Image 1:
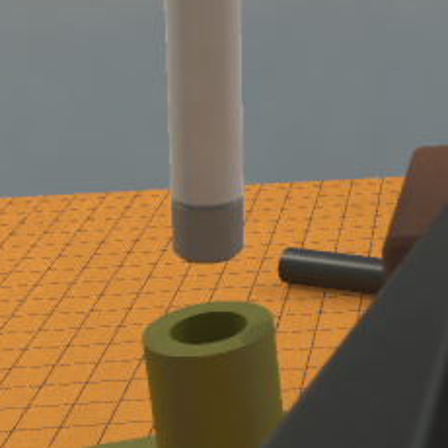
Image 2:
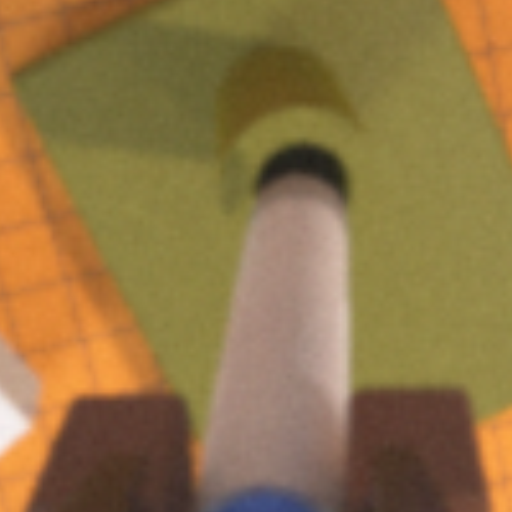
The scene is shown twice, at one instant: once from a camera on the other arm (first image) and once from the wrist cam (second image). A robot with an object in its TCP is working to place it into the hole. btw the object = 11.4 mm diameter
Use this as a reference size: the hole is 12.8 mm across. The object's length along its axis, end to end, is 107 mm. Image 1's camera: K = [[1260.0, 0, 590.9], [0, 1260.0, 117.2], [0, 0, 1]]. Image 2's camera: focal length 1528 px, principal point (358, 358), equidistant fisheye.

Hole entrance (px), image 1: (208, 327)
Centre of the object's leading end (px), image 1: (208, 252)
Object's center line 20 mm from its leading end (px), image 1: (206, 139)
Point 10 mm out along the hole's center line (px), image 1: (202, 273)
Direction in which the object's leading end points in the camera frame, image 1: [-0.07, 0.95, 0.29]
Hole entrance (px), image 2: (302, 189)
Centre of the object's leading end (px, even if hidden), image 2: (298, 220)
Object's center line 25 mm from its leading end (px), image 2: (292, 282)
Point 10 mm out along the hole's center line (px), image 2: (307, 209)
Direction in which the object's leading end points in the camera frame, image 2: [-0.01, -0.35, 0.94]
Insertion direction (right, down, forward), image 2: [-0.10, -0.35, 0.93]
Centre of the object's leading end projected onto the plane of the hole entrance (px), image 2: (291, 192)
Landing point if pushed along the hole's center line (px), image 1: (217, 326)
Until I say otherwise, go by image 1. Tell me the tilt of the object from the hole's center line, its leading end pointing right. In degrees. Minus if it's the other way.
-4.7
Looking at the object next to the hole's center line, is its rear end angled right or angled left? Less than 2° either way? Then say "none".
Right
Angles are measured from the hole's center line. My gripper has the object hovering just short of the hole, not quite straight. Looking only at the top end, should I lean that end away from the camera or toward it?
Away from the camera.
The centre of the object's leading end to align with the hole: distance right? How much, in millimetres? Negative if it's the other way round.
-1
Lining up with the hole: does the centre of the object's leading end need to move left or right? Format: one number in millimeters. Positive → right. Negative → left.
-1
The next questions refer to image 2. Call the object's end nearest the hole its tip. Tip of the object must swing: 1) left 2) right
1
